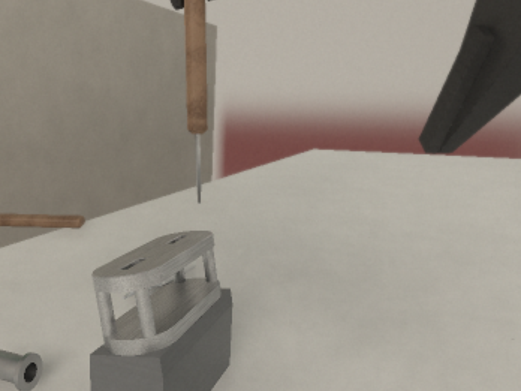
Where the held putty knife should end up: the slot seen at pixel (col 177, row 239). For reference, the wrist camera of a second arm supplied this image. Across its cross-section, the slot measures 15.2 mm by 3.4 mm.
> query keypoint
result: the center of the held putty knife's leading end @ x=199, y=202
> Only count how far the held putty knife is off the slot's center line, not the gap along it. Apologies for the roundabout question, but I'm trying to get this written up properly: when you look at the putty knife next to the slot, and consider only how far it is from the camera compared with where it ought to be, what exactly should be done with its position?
Move it closer to the camera
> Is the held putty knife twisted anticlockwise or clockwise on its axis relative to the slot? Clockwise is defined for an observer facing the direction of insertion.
Anticlockwise
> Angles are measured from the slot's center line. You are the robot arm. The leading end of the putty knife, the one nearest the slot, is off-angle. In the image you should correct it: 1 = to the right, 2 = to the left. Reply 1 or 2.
1
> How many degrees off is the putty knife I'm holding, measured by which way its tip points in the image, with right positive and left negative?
-7°
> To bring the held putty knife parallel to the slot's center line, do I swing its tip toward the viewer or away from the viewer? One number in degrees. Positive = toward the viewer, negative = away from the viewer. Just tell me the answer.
2
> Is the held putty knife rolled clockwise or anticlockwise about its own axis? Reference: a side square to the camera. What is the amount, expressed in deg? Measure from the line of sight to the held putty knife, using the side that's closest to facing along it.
Can't tell exactly from this view: somewhere between 13 degrees clockwise and 15 degrees anticlockwise. A closer look or another angle would help.
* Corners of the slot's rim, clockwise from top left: x=165, y=243, x=180, y=235, x=188, y=234, x=173, y=242
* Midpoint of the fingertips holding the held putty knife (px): x=194, y=3
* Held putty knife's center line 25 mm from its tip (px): x=197, y=155
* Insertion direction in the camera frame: [0.15, 0.97, 0.18]
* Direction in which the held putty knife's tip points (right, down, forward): [0.04, 0.97, 0.22]
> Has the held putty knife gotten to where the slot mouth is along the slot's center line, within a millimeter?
No
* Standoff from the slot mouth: 6 mm
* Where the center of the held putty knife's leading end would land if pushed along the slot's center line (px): x=200, y=214
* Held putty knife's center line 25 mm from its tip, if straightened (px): x=192, y=155
